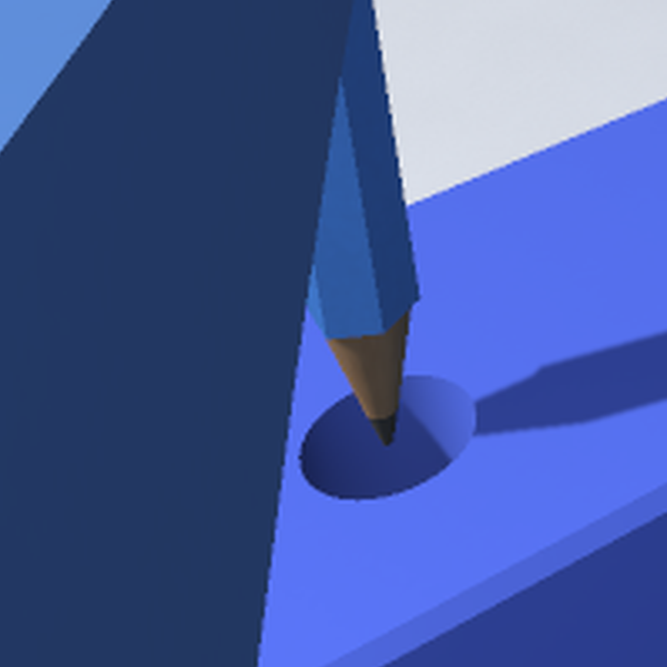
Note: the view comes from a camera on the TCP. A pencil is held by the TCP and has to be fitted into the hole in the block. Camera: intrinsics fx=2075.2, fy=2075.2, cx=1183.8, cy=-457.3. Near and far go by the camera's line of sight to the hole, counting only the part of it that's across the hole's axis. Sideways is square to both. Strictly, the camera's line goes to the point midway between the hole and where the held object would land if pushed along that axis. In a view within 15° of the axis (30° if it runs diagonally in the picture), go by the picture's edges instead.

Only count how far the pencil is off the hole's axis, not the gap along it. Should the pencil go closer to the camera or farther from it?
Farther
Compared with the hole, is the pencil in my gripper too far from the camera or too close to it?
It's too close to the camera.
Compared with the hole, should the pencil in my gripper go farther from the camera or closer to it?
It should go farther from the camera.
